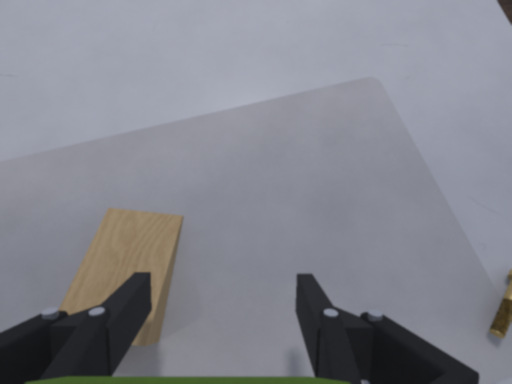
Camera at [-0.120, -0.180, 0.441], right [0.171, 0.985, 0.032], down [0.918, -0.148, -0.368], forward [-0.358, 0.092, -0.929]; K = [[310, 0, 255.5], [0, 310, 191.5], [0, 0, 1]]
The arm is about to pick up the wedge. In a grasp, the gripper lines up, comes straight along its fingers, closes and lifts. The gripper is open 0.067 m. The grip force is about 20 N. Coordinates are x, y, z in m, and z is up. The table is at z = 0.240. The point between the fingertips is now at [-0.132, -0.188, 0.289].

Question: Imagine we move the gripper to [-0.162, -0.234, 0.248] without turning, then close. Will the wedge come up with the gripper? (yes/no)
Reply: no
